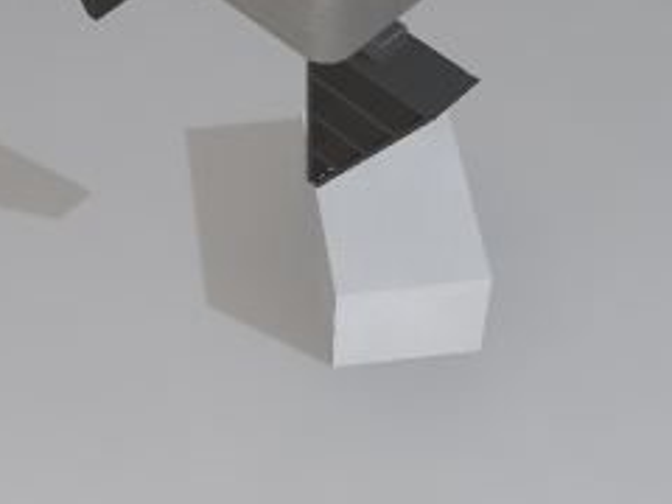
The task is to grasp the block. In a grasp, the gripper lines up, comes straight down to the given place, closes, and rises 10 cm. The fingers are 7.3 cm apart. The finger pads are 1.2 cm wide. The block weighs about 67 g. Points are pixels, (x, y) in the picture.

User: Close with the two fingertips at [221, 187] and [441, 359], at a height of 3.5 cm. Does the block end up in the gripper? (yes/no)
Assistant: no
